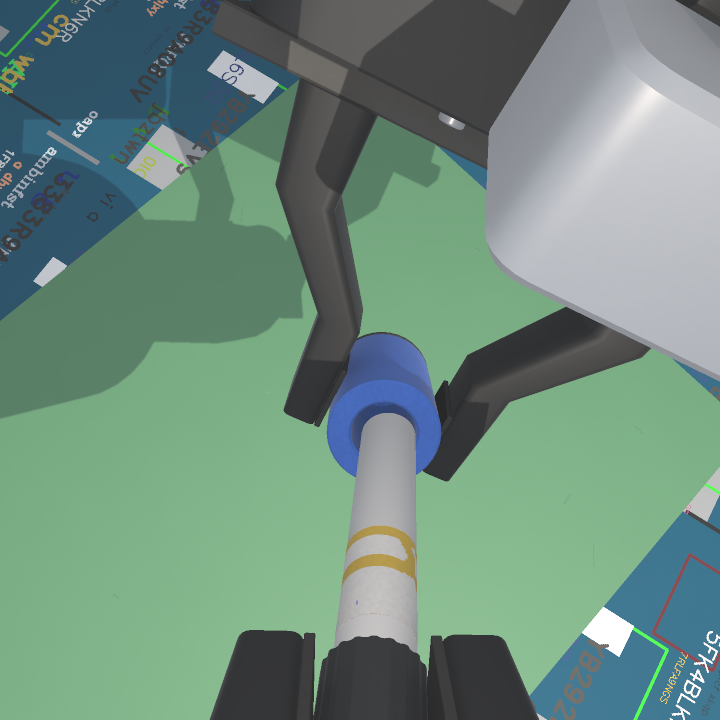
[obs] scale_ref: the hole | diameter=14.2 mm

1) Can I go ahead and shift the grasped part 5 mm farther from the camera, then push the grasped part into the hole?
No. Tilt the grasped part's back end 4° right and 5° closer to the camera, pivoting on its leading end. Then make that move, and push it straight in.
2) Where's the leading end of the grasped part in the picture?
[388, 434]
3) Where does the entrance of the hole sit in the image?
[383, 434]
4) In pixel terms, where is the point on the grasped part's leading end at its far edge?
[389, 454]
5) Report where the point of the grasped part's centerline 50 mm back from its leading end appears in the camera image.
[377, 622]
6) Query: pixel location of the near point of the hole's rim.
[382, 403]
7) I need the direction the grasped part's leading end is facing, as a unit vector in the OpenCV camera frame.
[0.07, -0.41, 0.91]
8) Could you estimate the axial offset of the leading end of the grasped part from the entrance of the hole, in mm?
10 mm
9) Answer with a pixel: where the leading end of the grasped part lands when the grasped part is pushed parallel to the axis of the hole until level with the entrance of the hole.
[387, 413]
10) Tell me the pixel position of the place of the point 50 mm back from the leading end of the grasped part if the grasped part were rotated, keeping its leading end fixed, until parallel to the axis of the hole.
[398, 594]
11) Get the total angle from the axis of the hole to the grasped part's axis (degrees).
6°
